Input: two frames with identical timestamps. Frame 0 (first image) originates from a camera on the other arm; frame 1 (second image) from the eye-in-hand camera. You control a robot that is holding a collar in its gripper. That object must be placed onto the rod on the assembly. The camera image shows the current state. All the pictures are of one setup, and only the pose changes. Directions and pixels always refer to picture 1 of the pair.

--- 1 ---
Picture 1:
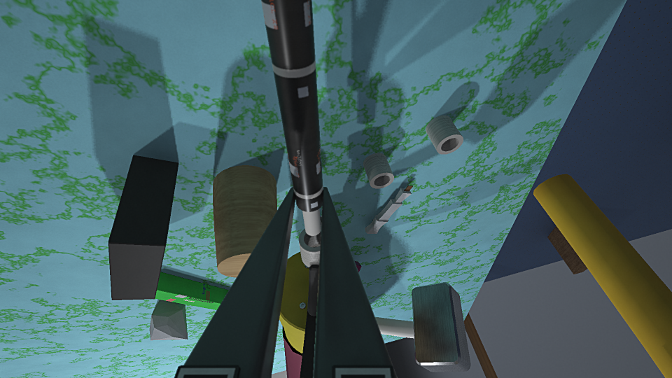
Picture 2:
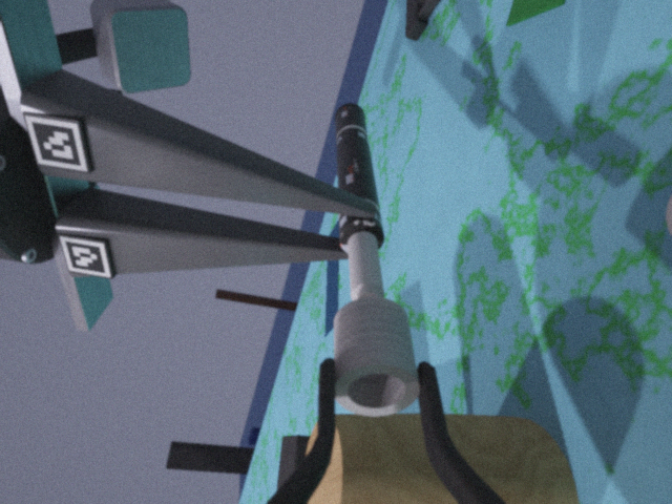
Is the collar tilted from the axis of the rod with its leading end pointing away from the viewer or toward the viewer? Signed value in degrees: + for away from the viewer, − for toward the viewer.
1
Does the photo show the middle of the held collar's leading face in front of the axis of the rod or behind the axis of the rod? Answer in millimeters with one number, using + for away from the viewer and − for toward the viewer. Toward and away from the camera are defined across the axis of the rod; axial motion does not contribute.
0.1
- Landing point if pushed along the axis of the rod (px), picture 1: (313, 230)

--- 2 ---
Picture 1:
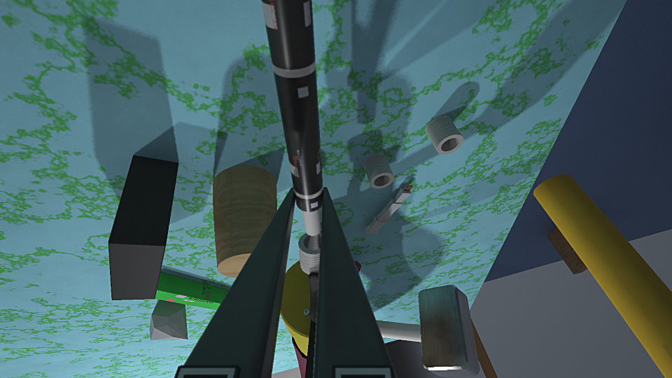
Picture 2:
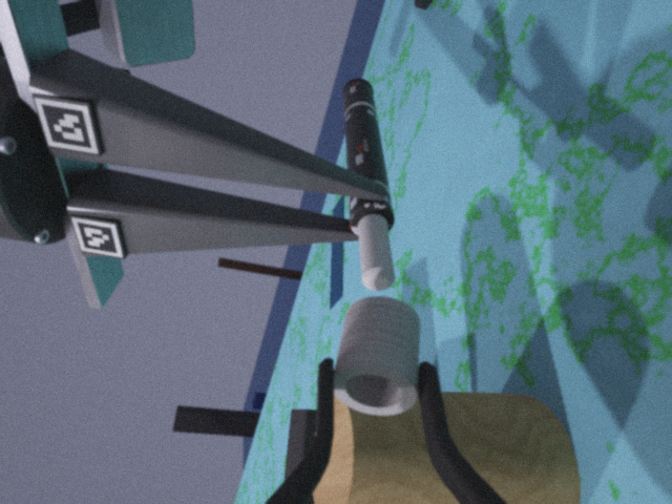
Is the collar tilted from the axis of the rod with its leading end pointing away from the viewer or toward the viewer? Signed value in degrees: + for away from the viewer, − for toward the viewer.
10
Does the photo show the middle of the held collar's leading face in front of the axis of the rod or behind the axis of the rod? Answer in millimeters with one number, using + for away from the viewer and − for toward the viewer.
0.1
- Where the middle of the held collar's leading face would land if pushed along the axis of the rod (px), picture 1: (312, 230)

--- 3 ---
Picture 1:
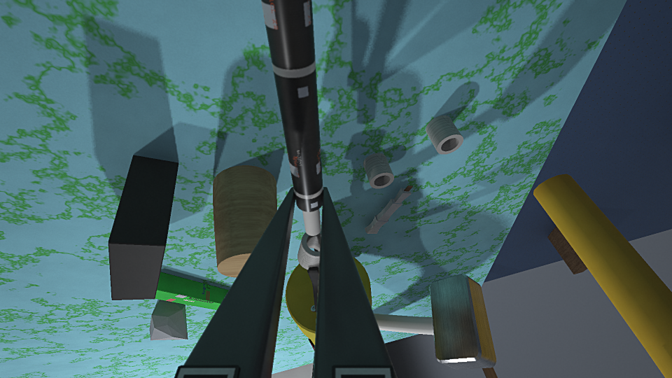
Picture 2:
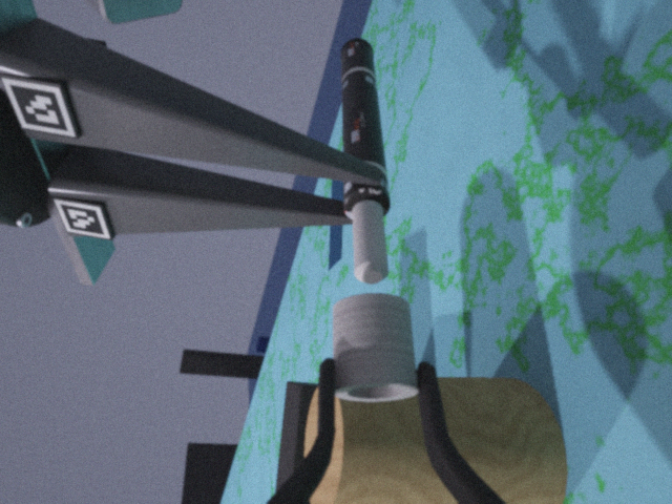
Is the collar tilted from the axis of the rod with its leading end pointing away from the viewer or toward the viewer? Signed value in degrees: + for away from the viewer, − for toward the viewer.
-4
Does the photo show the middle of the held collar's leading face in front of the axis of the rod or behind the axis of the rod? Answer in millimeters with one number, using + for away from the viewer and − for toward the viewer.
-1.4
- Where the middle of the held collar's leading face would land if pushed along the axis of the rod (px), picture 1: (315, 232)

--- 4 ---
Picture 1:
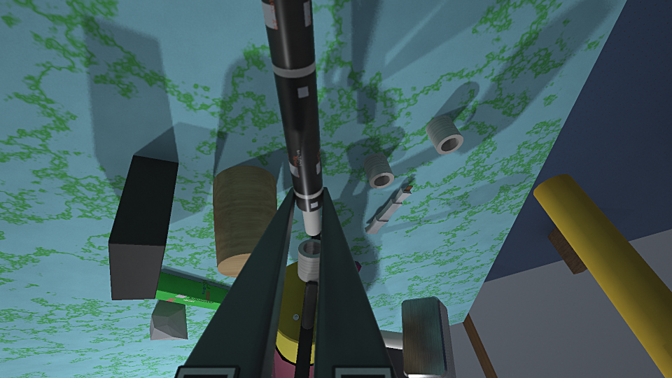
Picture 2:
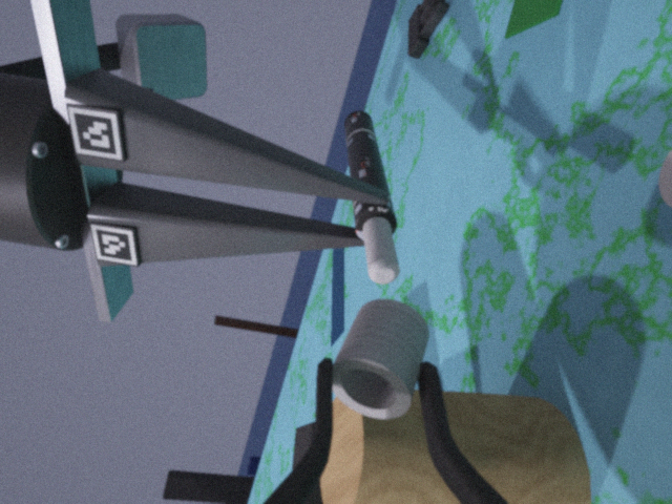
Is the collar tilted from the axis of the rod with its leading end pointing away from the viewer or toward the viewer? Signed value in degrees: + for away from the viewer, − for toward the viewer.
20
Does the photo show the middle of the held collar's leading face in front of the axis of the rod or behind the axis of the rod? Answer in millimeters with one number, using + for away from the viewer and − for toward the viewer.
0.3
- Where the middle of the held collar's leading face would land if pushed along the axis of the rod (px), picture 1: (311, 230)

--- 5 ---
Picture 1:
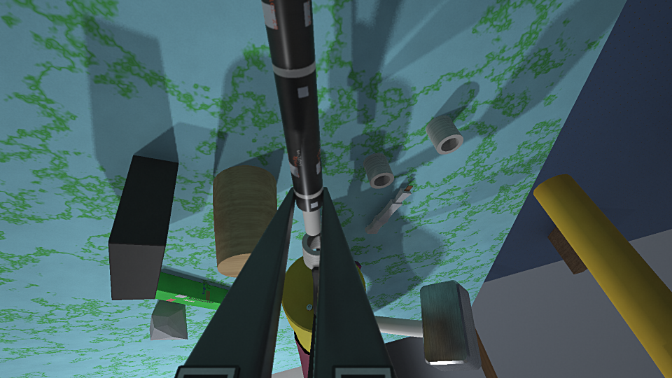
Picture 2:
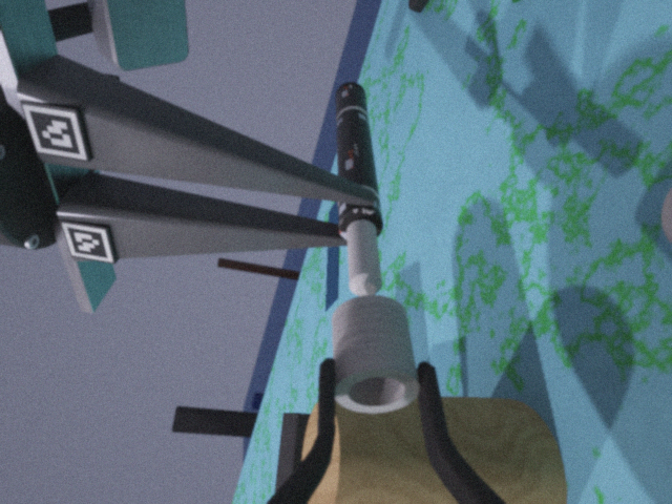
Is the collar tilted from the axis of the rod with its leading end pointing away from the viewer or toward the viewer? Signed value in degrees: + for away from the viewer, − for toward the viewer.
-2
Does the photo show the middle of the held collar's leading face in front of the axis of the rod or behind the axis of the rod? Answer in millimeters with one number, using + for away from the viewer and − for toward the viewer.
-0.4
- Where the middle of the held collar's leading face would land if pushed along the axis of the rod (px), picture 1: (316, 231)
